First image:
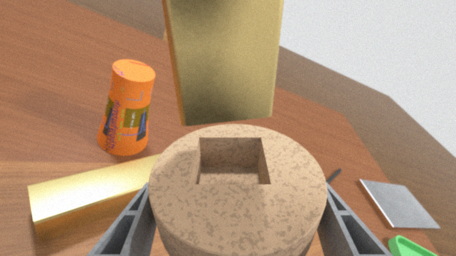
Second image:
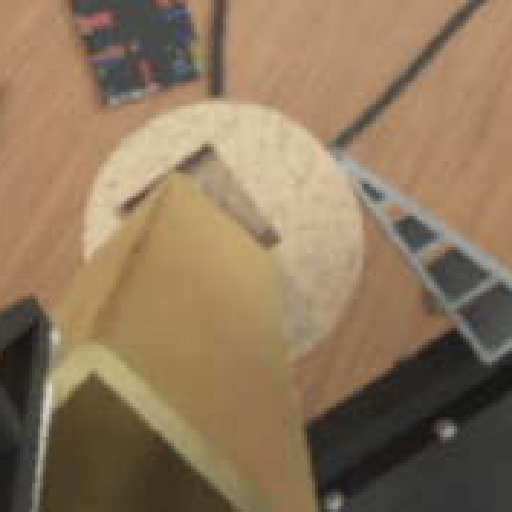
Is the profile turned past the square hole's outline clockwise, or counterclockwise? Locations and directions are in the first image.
counterclockwise
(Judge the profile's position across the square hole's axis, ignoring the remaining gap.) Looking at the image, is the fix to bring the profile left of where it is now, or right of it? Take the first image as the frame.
The fix is to bring it right.
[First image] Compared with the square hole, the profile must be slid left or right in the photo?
Right
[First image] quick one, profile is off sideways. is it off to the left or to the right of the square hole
to the left
